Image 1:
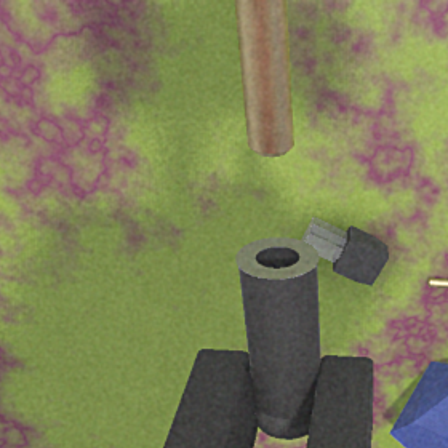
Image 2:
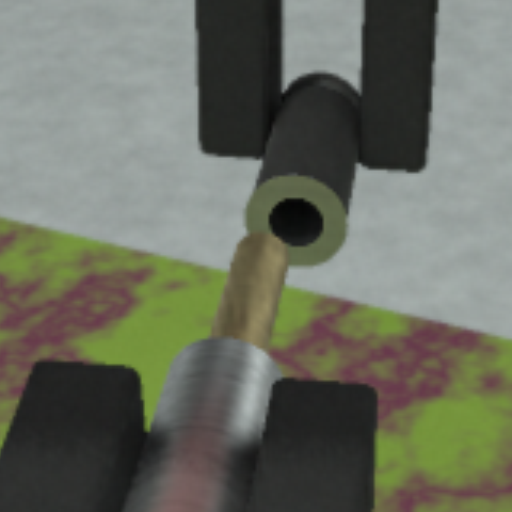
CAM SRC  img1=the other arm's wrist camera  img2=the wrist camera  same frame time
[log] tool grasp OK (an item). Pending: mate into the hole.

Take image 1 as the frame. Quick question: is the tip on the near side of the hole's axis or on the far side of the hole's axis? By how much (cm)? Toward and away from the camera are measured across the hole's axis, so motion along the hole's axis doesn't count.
Near side, 0.44 cm
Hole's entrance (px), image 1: [277, 257]
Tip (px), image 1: [271, 150]
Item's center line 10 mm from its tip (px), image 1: [262, 28]
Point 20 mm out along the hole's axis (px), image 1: [262, 54]
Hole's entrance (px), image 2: [296, 222]
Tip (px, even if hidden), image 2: [263, 252]
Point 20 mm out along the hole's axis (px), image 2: [265, 351]
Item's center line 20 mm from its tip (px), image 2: [221, 405]
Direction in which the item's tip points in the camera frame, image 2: [-0.01, -0.60, 0.80]
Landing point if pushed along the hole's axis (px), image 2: [284, 174]
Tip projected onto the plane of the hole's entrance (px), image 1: [281, 279]

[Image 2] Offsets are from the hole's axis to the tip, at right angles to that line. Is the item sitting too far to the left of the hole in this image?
Yes

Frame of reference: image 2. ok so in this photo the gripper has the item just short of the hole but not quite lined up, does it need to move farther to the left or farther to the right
farther to the right
